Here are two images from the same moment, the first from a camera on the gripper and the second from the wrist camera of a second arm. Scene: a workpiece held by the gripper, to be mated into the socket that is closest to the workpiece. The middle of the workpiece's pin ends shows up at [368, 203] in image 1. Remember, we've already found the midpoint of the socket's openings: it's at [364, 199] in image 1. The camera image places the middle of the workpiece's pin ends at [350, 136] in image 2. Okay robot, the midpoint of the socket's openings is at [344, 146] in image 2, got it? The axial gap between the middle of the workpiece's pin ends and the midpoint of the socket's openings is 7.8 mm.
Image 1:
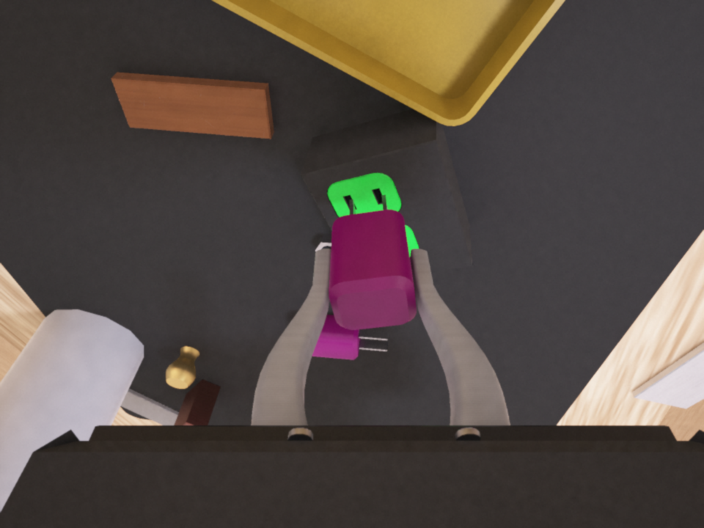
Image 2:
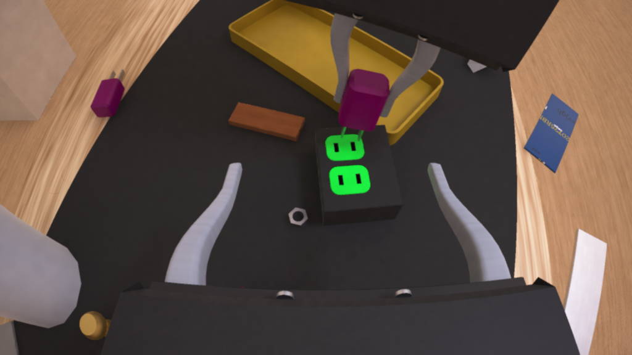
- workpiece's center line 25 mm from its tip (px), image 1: [370, 242]
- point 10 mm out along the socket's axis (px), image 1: [361, 215]
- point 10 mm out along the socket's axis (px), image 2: [345, 139]
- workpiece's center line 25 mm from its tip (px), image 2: [358, 114]
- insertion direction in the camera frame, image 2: [-0.01, 0.48, 0.88]
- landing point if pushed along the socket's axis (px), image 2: [349, 142]
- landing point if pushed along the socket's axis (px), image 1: [370, 191]
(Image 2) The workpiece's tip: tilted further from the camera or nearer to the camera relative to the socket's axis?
nearer
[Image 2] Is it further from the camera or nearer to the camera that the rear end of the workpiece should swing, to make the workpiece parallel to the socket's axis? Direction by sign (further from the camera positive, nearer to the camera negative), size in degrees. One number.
-5
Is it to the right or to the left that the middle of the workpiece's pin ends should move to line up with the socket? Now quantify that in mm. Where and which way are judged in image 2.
3.0 mm left
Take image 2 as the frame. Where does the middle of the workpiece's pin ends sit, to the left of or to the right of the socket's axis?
right
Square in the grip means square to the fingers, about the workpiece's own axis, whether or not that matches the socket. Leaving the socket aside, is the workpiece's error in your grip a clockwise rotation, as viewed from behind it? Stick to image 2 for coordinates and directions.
No
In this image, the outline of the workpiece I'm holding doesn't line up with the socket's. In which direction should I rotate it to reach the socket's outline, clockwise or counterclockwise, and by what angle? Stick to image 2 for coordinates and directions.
Counterclockwise, 11°.
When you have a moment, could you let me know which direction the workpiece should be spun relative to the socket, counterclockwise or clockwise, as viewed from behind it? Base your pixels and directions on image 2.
Counterclockwise
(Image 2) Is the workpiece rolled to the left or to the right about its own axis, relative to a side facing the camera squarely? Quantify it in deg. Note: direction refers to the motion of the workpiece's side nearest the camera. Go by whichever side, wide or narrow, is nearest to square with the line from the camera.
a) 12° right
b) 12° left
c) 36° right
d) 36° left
a
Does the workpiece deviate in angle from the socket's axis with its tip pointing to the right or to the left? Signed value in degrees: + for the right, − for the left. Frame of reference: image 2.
-8
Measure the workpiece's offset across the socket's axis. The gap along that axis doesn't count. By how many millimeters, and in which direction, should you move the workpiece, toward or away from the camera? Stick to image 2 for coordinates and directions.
4.5 mm toward the camera
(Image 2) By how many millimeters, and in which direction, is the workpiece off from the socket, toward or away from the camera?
4.5 mm away from the camera
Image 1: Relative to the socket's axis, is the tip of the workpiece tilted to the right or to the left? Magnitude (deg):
6° left
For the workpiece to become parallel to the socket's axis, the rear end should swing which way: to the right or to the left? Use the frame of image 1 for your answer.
left
